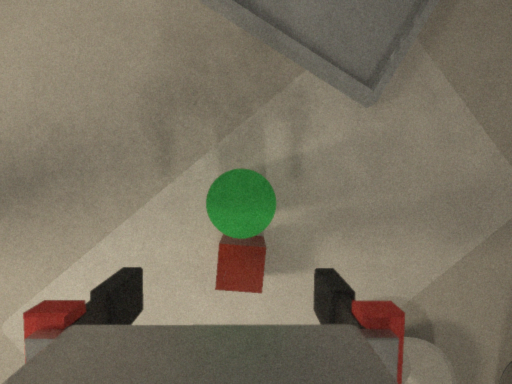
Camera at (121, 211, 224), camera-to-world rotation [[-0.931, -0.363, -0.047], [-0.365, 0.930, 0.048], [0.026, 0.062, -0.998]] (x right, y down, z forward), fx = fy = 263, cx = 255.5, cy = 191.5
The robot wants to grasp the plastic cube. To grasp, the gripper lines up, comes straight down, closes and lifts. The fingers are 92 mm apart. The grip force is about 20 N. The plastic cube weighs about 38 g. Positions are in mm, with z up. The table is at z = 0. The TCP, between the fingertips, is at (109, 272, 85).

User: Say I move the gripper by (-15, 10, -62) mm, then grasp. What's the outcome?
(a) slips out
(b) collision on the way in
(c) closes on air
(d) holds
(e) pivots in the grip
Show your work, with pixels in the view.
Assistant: Open fingertips: (188, 273) and (306, 274)
Their height above the table: 23 mm
Way in: clear.
The fingers overlap it by 11 mm from their tips.
Width at the pads: 34 mm
Once gripped, the pads press on it head-on.
Weight: about 38 g
Center of mass: (241, 261), 10 mm horizontally from the middle of where it's gripped
The pads can hold that.
Answer: d

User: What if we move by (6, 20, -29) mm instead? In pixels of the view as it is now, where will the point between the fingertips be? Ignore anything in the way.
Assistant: (212, 294)

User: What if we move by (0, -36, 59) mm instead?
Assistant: (256, 264)

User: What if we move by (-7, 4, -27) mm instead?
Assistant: (239, 280)

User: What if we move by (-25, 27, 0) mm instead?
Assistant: (254, 350)

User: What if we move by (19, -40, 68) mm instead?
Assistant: (199, 239)

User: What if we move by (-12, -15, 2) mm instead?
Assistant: (259, 272)

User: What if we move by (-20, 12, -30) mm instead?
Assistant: (254, 297)

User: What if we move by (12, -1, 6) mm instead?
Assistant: (207, 283)
